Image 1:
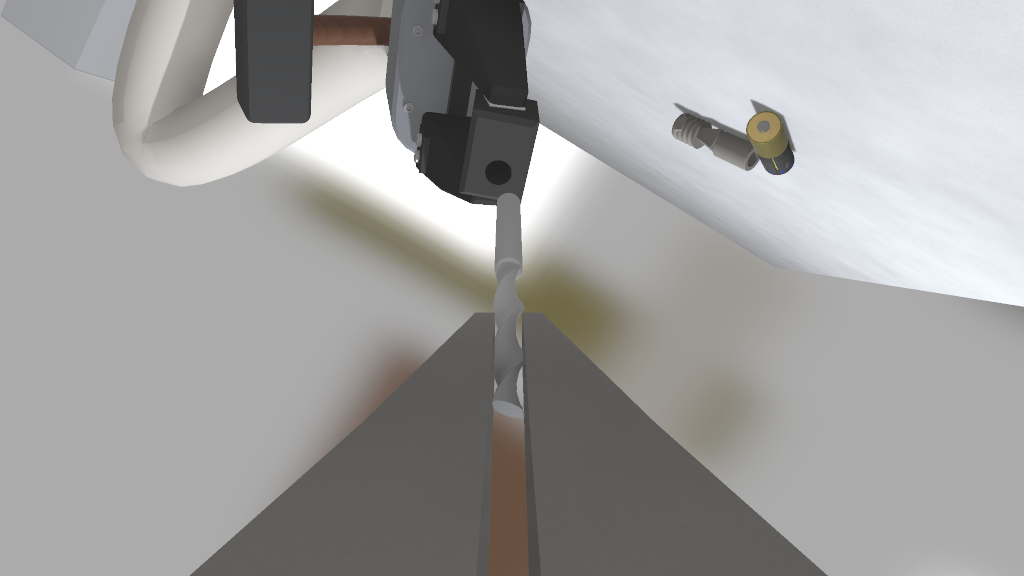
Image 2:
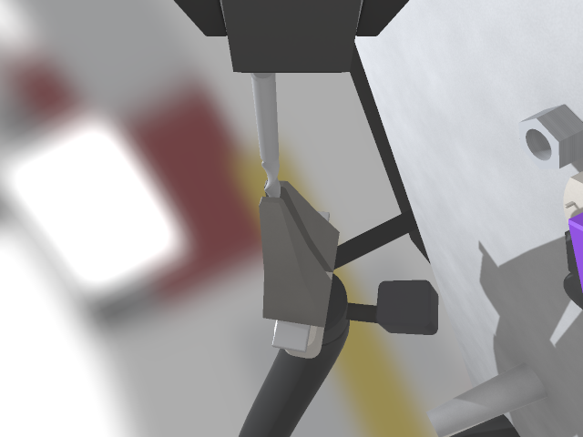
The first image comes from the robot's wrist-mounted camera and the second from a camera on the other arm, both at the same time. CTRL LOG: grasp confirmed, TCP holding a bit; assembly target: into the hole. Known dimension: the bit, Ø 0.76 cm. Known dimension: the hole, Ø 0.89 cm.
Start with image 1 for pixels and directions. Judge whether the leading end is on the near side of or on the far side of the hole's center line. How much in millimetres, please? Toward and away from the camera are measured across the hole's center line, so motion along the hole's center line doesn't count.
far side, 5.3 mm

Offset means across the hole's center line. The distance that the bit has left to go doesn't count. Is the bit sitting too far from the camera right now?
Yes
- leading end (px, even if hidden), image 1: [508, 202]
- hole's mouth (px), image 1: [498, 172]
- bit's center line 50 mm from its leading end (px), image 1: [508, 287]
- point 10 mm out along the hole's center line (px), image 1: [497, 185]
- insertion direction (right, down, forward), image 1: [0.00, -0.53, 0.85]
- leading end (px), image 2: [263, 71]
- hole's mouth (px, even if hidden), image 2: [276, 47]
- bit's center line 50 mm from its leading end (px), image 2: [270, 168]
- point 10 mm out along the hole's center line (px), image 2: [277, 76]
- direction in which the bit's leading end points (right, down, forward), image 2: [0.00, -0.49, -0.87]
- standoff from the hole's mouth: 11.9 mm
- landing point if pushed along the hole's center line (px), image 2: [260, 37]
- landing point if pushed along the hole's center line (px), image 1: [508, 187]
